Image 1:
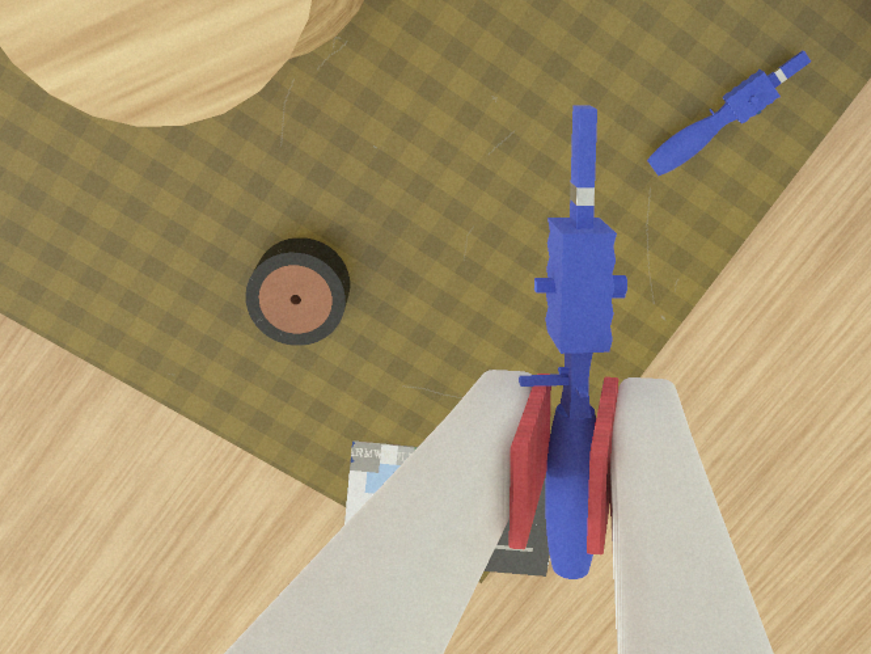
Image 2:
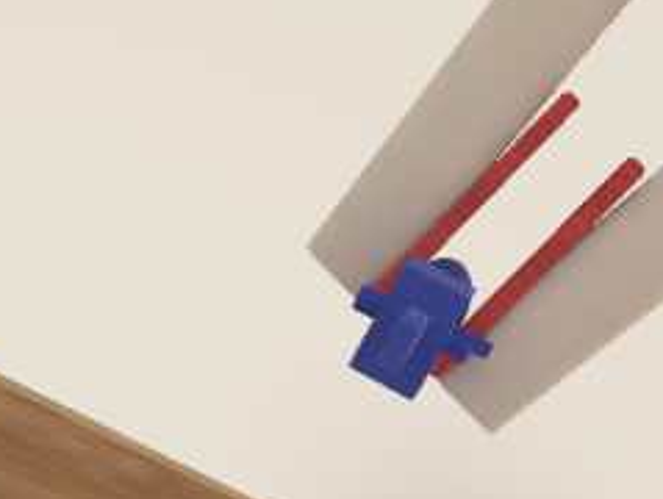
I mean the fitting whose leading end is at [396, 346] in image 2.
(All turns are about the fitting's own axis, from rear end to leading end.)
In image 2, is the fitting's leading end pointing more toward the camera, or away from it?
Toward

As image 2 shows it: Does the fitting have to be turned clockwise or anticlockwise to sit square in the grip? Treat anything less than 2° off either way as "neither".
Clockwise
